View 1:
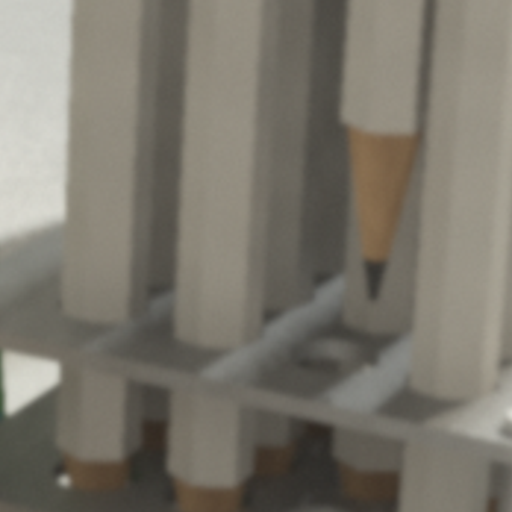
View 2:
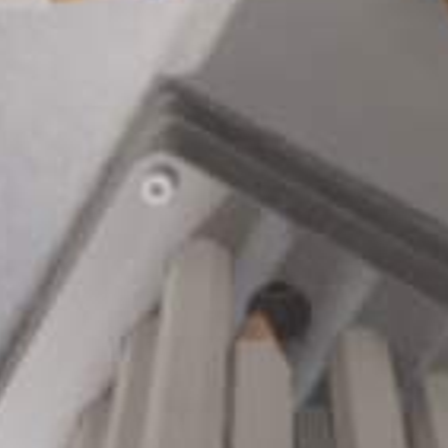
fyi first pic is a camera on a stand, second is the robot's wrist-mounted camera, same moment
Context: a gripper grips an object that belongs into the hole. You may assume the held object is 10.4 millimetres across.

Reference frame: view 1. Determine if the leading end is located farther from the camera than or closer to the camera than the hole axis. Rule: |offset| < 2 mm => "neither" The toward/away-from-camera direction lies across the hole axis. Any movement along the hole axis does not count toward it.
Closer
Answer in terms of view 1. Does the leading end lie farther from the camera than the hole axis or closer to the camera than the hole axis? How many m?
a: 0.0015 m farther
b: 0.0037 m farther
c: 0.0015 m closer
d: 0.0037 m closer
d
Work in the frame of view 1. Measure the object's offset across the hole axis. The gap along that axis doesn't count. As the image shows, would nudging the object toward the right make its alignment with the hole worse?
Yes
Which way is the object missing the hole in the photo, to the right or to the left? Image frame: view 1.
It's missing it to the right.
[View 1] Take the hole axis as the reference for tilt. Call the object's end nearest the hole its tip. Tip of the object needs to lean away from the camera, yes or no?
Yes
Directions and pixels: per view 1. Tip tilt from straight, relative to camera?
2° toward the camera.
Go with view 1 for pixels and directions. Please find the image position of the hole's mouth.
(333, 356)
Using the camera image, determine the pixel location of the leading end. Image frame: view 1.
(372, 299)
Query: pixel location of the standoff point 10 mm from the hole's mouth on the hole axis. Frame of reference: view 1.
(339, 277)
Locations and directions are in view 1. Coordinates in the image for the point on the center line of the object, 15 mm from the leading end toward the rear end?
(381, 176)
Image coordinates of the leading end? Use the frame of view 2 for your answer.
(256, 309)
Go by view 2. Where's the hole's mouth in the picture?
(278, 314)
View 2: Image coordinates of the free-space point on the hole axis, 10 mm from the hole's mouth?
(279, 338)
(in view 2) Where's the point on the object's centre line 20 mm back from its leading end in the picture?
(255, 365)
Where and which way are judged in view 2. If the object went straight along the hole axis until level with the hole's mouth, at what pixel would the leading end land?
(256, 289)
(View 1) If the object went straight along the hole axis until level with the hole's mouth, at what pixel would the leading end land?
(367, 370)
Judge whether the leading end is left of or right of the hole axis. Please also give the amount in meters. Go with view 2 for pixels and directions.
0.0035 m left
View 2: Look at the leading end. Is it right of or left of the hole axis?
Left
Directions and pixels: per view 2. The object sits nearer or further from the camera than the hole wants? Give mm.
Nearer, 4.3 mm.
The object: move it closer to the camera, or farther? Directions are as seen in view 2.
Farther
